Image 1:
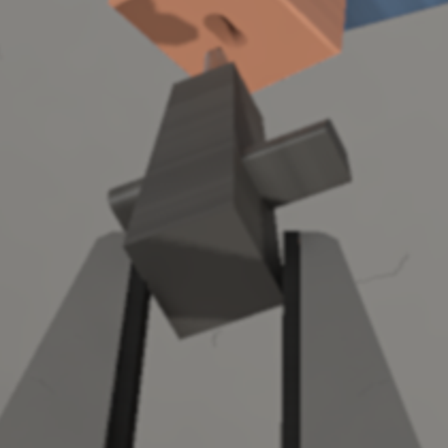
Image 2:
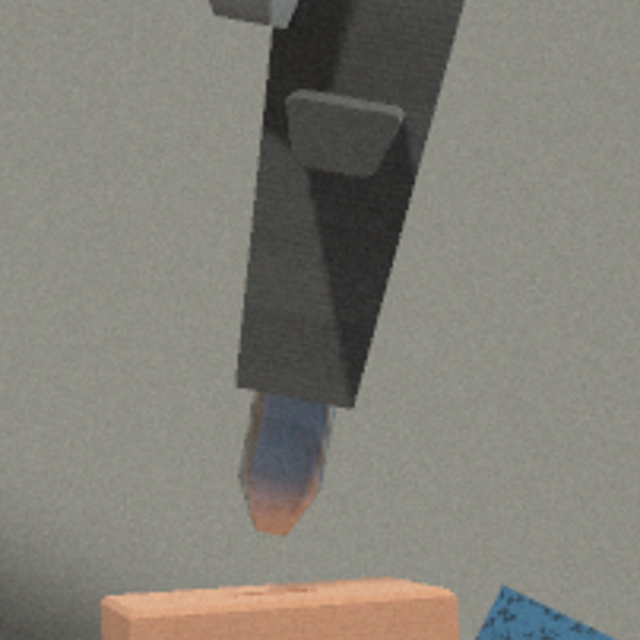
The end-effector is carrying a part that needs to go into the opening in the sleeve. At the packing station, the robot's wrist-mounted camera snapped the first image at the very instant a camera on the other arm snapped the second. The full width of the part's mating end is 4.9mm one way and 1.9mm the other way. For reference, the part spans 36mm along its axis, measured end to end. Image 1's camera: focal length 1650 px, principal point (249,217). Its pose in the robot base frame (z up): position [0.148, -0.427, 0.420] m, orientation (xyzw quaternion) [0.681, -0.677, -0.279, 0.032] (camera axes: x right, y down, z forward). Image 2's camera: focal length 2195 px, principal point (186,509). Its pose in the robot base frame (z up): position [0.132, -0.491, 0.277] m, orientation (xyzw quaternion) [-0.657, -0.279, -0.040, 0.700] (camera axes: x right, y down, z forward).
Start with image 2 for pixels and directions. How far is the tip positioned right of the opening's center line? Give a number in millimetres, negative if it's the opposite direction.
0.2
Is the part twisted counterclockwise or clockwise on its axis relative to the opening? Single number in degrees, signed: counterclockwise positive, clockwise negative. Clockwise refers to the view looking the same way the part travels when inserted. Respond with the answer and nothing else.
-13
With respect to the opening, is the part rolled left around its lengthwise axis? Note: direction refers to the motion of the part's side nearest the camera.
Yes
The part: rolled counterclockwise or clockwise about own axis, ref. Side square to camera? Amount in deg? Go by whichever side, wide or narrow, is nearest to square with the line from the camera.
Clockwise, 1°
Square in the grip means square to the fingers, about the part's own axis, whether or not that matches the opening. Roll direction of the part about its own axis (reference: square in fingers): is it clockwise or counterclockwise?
Counterclockwise
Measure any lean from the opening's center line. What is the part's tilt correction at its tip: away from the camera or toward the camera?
The tip needs 12° toward the camera.
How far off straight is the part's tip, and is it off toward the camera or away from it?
12°, away from the camera
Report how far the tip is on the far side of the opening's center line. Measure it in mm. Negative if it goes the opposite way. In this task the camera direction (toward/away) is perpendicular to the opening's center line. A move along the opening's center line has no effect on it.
-0.1
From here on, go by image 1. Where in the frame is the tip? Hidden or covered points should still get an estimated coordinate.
(221,55)
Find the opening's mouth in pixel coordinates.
(225,31)
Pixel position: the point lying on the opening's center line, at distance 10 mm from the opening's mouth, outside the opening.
(214,106)
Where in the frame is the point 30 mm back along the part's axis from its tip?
(208,232)
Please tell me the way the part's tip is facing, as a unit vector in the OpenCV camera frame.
[0.02, -0.58, 0.81]
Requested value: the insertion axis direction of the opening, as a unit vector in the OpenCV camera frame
[0.09, -0.80, 0.60]
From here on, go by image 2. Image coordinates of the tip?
(270,532)
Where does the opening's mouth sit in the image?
(269,592)
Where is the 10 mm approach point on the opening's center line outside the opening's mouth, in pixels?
(259,422)
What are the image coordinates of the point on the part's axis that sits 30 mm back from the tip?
(367,15)
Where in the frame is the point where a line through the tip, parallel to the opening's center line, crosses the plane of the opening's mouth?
(273,592)
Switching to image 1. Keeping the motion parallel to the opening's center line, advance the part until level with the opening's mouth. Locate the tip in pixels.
(225,29)
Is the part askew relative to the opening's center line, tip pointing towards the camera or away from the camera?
Away
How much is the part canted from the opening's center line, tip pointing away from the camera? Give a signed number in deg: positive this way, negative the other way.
18
